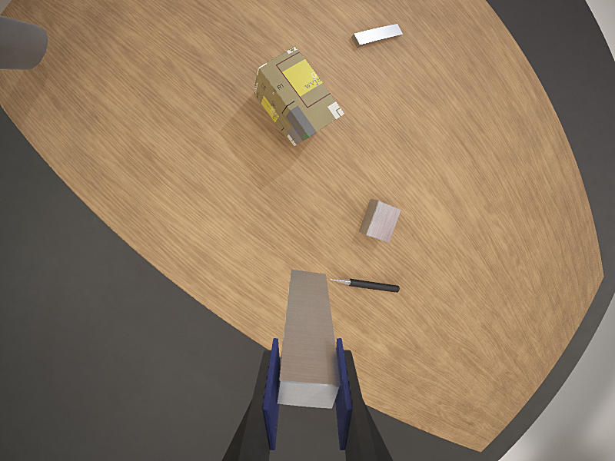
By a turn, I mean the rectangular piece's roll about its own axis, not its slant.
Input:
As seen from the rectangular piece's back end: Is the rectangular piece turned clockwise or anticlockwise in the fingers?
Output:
Clockwise
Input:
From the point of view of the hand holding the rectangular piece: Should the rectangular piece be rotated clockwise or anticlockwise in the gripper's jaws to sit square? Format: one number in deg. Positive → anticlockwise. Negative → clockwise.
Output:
+9
